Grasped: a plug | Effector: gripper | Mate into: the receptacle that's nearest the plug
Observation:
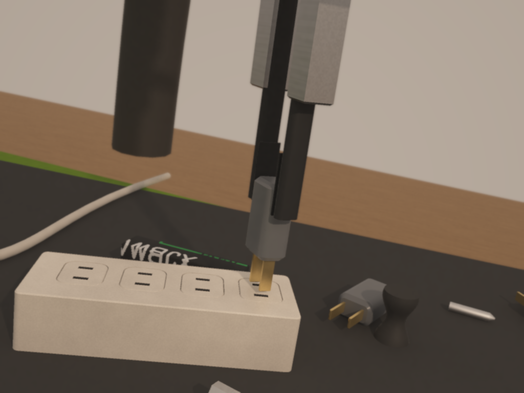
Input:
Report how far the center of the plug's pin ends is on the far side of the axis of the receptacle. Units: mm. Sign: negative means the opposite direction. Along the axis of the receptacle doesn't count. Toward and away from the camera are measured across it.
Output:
0.7
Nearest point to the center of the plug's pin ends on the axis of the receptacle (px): (260, 286)

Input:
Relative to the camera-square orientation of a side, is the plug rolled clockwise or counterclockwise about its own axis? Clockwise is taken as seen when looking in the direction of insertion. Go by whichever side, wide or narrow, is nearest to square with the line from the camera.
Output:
Counterclockwise
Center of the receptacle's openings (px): (260, 290)

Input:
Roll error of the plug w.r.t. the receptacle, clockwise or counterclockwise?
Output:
Counterclockwise

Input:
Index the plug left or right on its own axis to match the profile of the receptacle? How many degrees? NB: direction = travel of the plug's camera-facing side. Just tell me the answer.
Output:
Left, 19°
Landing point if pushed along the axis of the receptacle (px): (259, 289)
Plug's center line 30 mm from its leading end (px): (267, 232)
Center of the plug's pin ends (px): (259, 286)
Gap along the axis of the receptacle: 1.9 mm
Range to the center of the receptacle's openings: 31.4 cm
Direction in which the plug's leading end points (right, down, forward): [-0.14, 0.97, 0.21]

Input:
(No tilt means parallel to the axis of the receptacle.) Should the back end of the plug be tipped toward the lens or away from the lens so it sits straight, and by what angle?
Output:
Toward the lens, 3°

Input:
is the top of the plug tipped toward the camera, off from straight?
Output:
no
